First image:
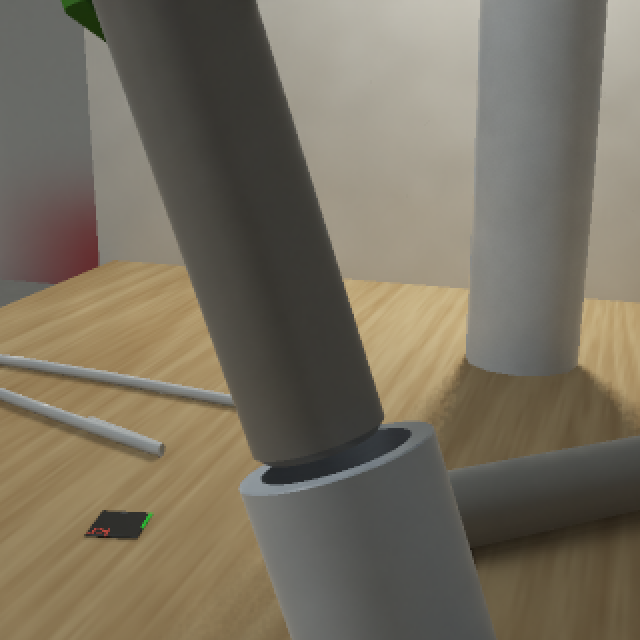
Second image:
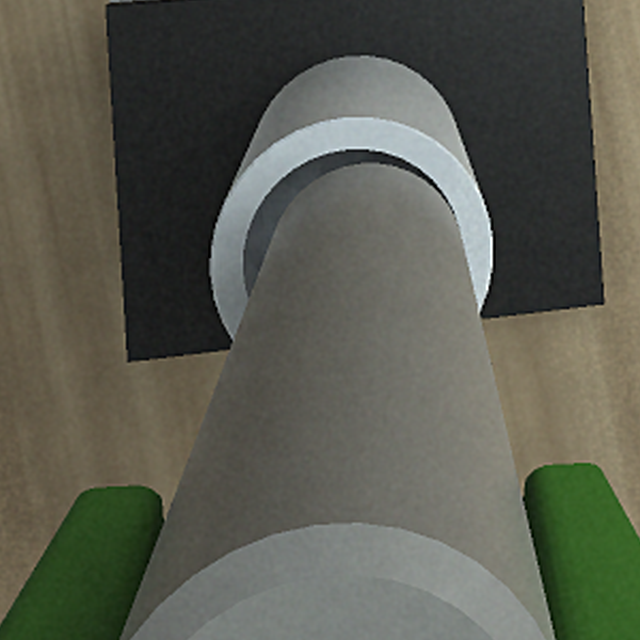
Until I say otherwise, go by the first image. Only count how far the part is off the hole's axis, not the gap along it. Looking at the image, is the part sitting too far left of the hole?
Yes

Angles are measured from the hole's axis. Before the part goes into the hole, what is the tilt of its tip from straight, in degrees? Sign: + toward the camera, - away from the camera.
-2°

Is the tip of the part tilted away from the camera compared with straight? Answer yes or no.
yes
